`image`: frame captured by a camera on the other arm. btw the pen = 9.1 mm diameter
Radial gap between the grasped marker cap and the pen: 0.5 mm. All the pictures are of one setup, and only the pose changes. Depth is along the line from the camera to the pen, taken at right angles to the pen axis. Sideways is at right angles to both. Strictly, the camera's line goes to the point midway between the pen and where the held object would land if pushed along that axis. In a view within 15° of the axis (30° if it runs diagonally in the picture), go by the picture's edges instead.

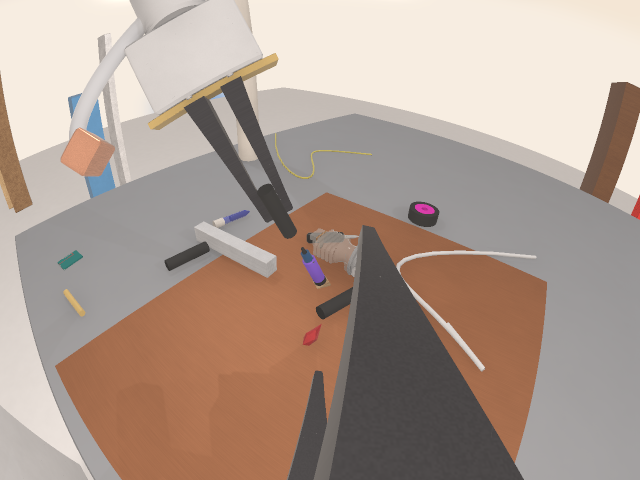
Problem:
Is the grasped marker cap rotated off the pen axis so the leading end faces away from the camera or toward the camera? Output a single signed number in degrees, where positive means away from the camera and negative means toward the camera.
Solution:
5
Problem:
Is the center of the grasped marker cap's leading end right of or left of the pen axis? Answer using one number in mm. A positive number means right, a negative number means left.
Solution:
-2.8
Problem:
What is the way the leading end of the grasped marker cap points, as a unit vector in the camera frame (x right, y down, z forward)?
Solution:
[0.30, 0.60, 0.74]

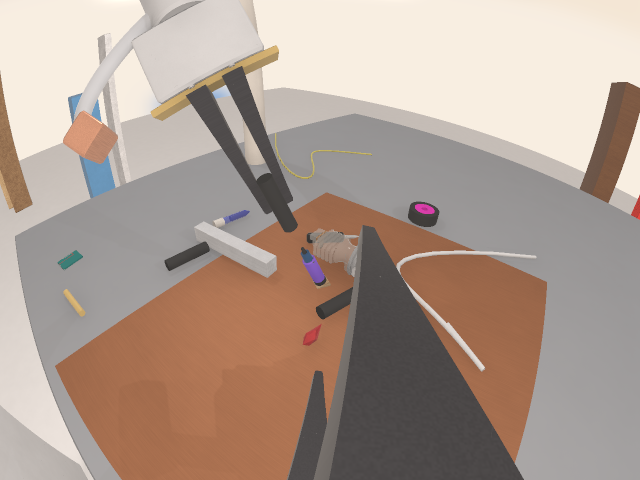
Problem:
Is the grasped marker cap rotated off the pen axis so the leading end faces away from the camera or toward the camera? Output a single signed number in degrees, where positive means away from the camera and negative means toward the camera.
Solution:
0
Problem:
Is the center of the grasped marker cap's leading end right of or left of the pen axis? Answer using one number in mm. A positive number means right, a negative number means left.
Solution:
0.0
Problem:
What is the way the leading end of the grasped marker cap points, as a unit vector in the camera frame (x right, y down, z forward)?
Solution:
[0.32, 0.67, 0.67]

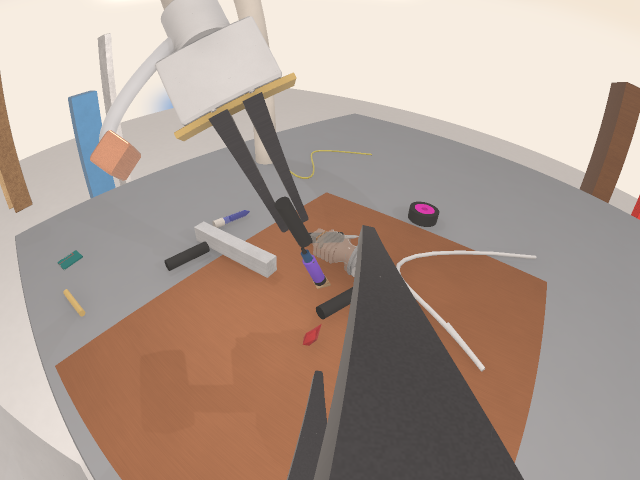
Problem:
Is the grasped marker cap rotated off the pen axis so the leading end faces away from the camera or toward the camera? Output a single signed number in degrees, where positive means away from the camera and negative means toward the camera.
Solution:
7
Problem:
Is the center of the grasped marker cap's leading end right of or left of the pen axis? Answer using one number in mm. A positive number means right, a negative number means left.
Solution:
5.1
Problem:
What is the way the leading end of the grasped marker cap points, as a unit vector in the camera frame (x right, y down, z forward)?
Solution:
[0.31, 0.58, 0.75]
